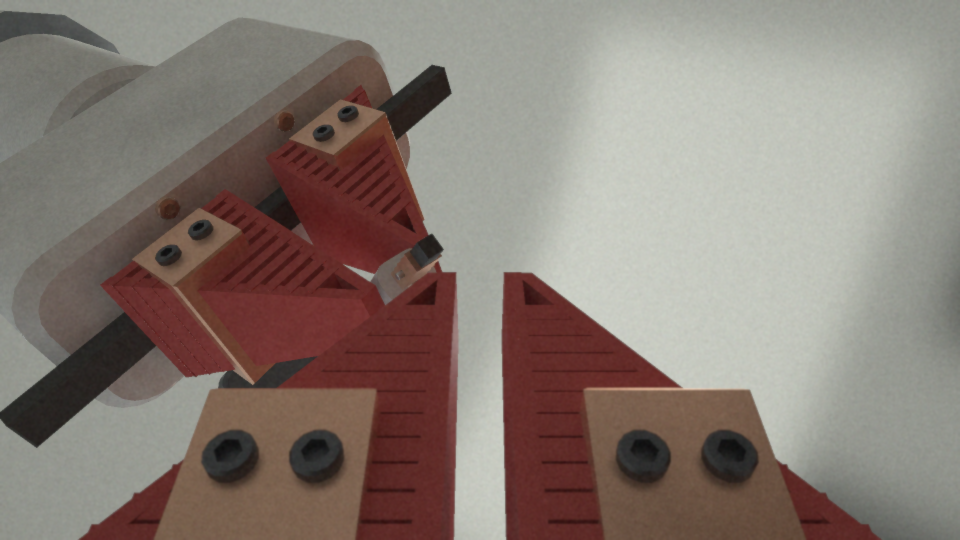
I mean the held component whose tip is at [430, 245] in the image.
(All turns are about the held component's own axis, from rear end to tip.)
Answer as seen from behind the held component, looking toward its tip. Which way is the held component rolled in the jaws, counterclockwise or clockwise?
counterclockwise

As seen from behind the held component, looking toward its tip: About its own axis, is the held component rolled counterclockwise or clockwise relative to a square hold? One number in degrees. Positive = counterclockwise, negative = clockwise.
+12

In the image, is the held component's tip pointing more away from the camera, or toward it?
toward

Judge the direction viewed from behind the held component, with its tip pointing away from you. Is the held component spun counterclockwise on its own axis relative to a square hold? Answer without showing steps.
yes

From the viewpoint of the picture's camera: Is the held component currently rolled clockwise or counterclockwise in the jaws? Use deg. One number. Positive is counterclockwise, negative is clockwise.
-12
